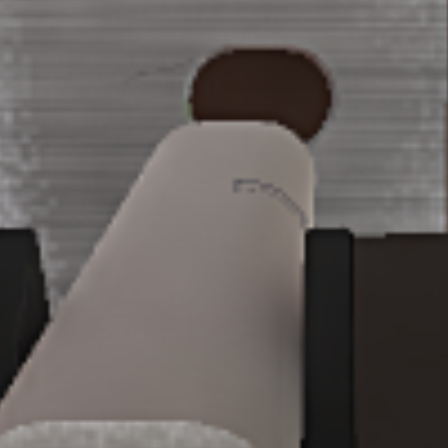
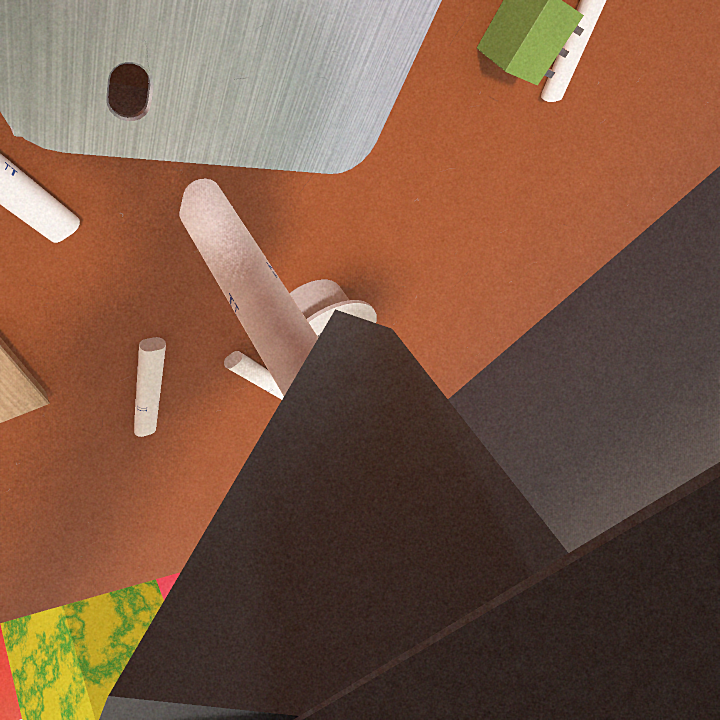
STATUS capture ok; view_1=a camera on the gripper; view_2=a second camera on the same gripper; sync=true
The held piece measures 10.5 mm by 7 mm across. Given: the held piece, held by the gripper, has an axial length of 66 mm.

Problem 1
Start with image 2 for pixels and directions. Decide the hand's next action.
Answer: It's lined up and straight, so guide it straight in.
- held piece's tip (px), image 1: (232, 176)
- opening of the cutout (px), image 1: (260, 100)
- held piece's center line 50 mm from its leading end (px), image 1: (165, 387)
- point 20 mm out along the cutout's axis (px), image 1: (249, 133)
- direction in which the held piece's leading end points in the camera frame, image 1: [0.01, -0.18, 0.98]
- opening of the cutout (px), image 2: (130, 92)
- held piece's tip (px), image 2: (199, 203)
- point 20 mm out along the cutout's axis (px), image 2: (162, 145)
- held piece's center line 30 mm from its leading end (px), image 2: (271, 318)
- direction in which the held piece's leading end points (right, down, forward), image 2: [-0.51, -0.75, 0.42]
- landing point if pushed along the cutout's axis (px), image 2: (130, 91)
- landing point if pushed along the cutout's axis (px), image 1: (256, 100)
